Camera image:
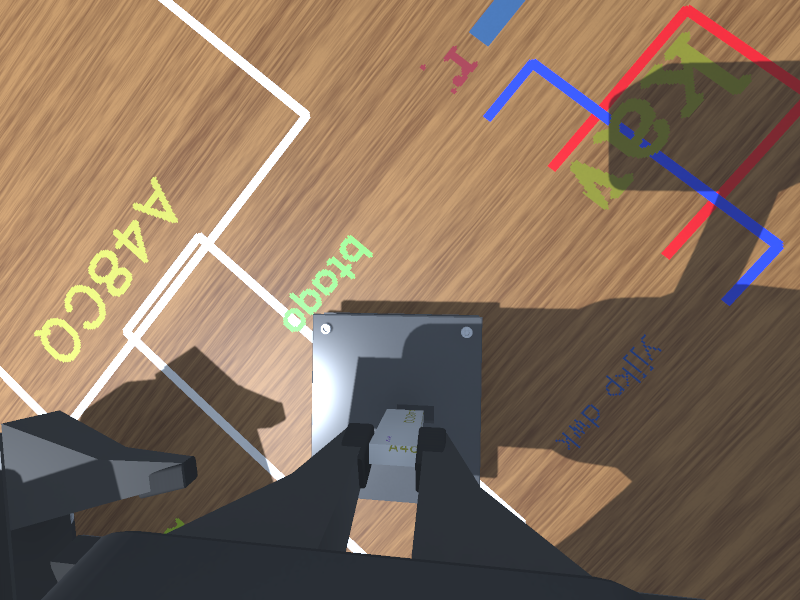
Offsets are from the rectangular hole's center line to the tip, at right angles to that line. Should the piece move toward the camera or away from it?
toward

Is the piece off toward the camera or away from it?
away

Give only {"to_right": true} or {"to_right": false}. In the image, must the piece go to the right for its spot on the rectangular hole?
{"to_right": true}
